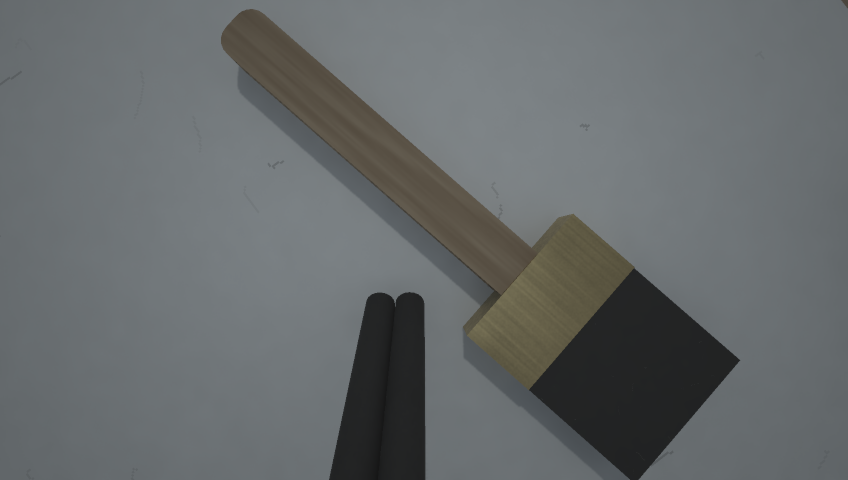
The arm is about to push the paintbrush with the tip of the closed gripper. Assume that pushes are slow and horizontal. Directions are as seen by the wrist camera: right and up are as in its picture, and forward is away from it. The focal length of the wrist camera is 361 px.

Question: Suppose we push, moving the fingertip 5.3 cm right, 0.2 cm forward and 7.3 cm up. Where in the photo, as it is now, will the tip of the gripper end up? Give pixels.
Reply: (549, 101)

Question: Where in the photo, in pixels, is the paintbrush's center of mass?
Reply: (506, 265)

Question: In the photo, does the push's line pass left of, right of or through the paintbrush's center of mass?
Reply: Left of it

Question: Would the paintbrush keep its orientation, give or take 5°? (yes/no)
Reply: no

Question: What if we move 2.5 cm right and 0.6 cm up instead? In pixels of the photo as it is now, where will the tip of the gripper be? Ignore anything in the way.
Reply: (469, 298)

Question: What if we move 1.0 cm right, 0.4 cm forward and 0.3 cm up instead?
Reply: (425, 305)
